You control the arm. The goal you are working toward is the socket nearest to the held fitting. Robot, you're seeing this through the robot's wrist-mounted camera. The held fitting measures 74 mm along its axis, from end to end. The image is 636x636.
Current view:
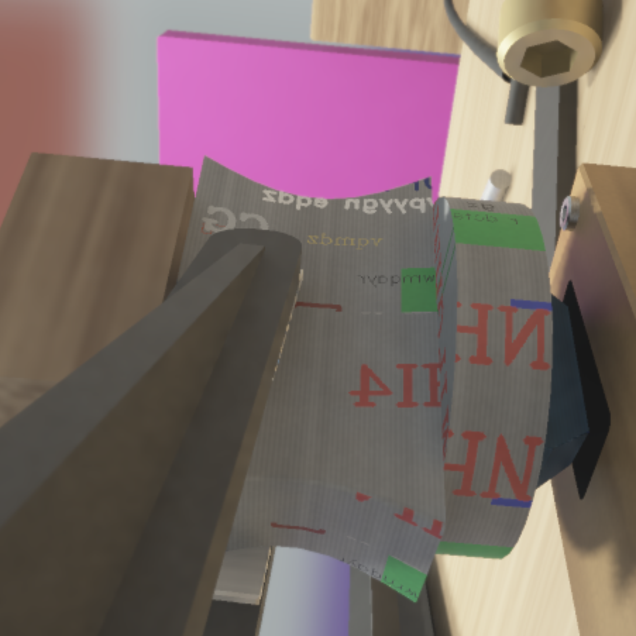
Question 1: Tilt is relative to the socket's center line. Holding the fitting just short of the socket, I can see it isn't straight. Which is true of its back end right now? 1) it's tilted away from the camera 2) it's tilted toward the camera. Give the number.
2
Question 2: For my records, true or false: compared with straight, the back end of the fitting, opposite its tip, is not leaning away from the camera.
True
